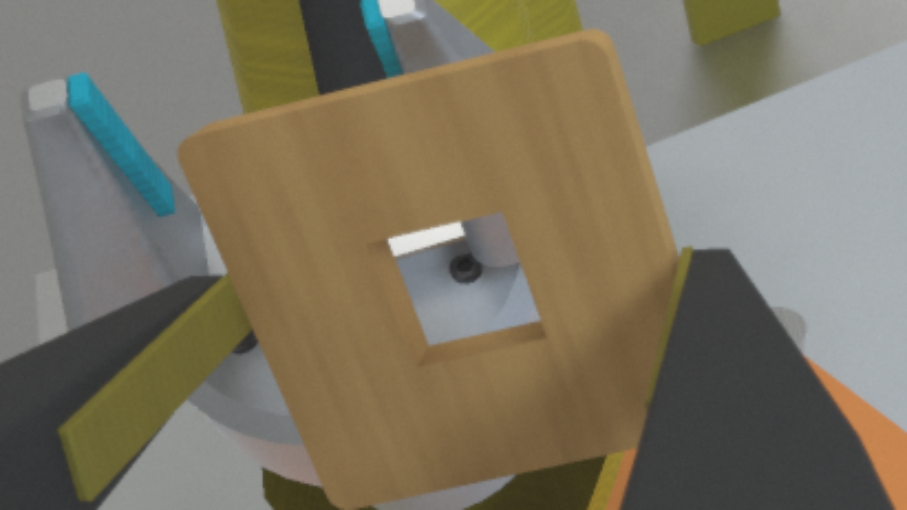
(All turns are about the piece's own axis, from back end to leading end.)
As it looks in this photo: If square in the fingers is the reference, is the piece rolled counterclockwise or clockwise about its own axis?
counterclockwise

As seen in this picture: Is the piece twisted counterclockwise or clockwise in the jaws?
counterclockwise

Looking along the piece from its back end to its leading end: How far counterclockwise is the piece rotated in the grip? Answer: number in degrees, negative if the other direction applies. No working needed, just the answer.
+11

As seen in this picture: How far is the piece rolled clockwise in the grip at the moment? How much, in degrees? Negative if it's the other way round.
-11
